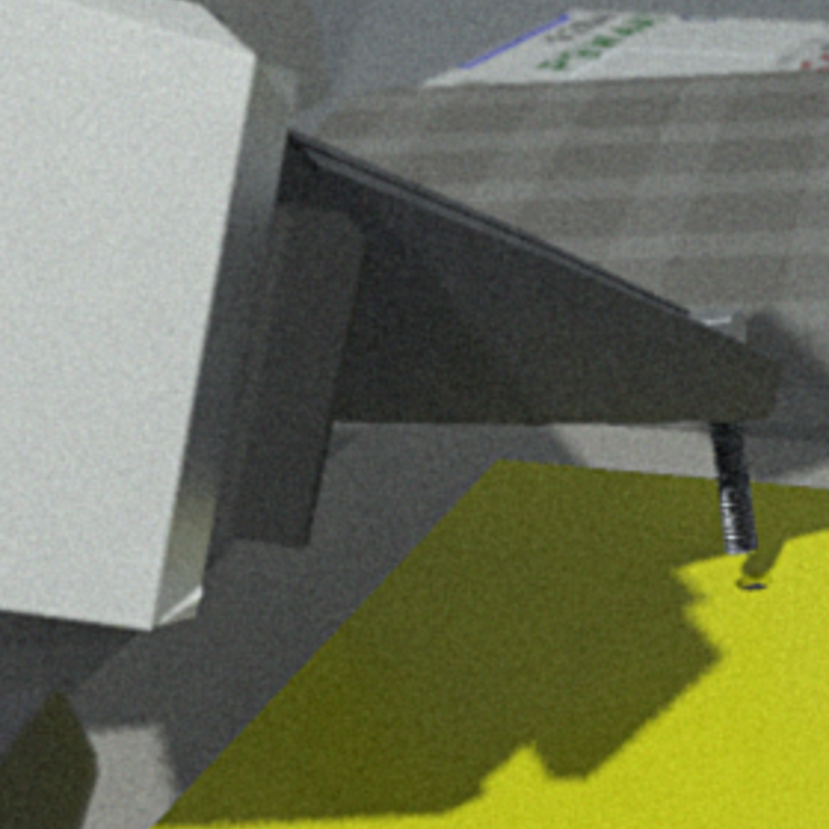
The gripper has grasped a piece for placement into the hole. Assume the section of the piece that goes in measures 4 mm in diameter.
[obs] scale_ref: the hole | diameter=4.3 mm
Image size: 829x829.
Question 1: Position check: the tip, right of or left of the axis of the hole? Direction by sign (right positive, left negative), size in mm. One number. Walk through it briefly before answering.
Tip at (742, 549), hole at (753, 581)
Gap along the axis ≈ 4.6 mm
Pushed straight in, it lands at (745, 583)
Its miss has a component of 8.4 px left
Scale that way ≈ 8.48 px/mm
Offset = 8.4 / 8.48 = 1.0 mm
=> -1.0
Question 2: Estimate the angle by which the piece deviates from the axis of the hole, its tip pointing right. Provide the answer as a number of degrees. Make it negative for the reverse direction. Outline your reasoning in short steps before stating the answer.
Tip at (742, 549)
20 mm back along its center line: (720, 383)
If it were straight, that would be at (725, 393)
The difference has a component of 4.3 px left
At about 9.05 px/mm, that's 4.3 / 9.05 = 0.5 mm
Its upper end leans asin(0.5 / 20) = 1° that way, so its tip points right
=> 1
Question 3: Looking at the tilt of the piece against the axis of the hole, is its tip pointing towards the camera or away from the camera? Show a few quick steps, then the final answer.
If it were straight, the piece would be seen about 60° from end-on
It's seen about 69° from end-on
Its upper end leans 69 - 60 = 9° away from the camera, so its tip points towards the camera
=> towards
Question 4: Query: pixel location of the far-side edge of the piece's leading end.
(741, 543)
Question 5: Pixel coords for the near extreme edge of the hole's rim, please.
(755, 591)
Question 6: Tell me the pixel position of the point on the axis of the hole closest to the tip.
(750, 548)
